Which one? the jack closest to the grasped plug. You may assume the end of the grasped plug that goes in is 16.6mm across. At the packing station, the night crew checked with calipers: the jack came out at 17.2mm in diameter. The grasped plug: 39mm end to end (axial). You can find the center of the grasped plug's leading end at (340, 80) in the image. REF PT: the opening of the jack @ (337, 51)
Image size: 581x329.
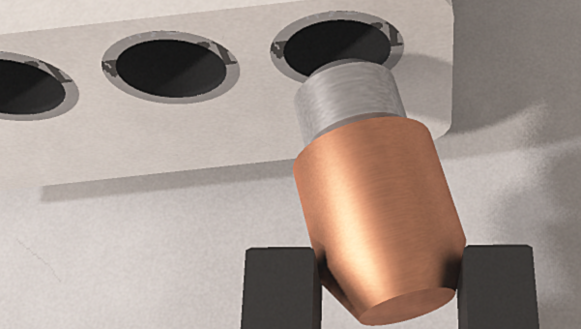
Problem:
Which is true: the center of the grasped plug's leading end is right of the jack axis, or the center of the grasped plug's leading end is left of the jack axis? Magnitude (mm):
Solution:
Right, 0.2 mm
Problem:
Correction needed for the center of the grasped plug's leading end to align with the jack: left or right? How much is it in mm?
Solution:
Left, 0.2 mm
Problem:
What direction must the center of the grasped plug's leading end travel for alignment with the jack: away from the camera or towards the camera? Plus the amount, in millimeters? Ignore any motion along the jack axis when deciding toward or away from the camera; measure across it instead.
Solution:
Towards, 2.6 mm
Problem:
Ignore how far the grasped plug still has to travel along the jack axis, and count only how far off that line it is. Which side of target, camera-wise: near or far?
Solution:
Far.
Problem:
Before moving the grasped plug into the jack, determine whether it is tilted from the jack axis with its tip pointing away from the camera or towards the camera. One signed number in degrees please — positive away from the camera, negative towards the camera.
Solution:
1
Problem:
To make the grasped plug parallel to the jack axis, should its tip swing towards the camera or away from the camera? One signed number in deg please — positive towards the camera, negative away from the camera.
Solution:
1
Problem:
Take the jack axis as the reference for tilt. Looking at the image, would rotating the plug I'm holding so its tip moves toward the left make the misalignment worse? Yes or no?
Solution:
Yes
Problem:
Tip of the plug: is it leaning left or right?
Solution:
Left.
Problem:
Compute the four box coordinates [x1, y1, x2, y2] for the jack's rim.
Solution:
[283, 19, 390, 80]
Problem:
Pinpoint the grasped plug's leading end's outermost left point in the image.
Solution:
(305, 88)
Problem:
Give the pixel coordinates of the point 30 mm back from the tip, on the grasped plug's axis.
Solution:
(390, 249)
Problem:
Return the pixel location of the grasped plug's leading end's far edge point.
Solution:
(342, 99)
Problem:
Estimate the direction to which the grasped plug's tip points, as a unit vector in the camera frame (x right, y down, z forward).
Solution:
[-0.27, -0.88, 0.39]
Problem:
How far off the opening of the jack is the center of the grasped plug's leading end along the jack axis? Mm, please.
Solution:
3.7 mm
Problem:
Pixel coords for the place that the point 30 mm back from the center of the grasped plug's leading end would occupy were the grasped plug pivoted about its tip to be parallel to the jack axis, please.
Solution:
(354, 256)
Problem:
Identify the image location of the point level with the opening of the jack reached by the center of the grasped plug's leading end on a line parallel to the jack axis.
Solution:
(339, 60)
